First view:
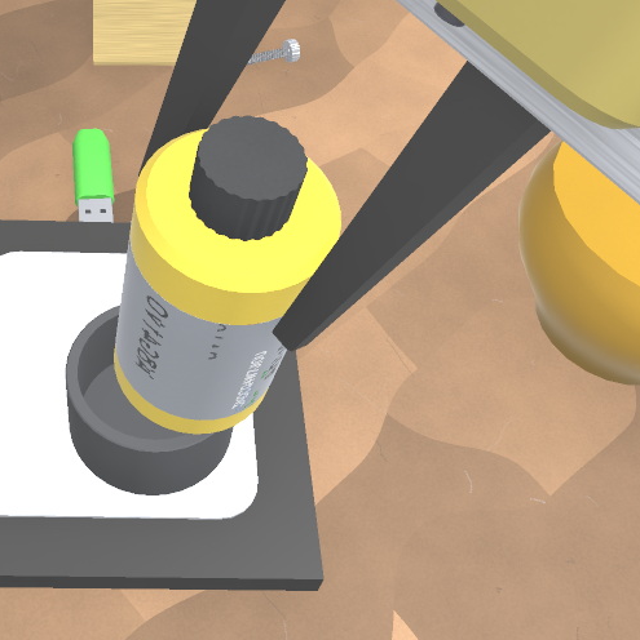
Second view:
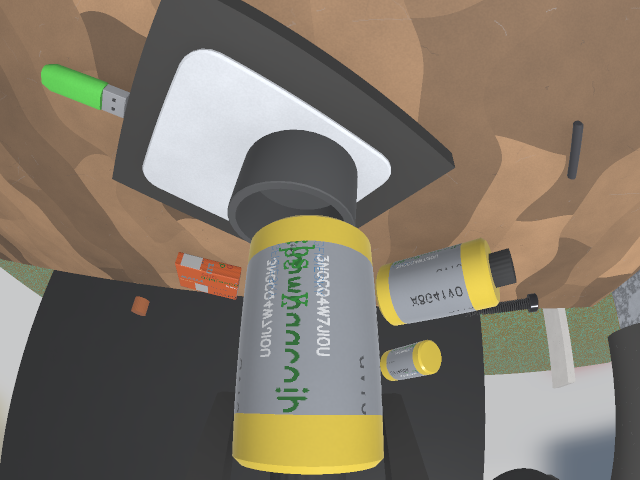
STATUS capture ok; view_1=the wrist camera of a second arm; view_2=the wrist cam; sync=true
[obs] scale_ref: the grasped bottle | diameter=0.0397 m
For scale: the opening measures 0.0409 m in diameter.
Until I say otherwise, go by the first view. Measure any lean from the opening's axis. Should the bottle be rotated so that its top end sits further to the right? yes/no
no
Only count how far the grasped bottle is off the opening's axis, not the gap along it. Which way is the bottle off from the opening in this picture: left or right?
right
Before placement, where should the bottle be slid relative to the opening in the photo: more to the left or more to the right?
It should be slid more to the left.
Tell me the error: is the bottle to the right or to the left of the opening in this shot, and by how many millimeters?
To the right, 9.4 millimeters
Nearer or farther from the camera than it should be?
nearer
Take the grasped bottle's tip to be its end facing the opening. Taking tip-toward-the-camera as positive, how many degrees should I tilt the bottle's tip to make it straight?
4 degrees
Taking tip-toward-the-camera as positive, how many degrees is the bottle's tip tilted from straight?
-4 degrees
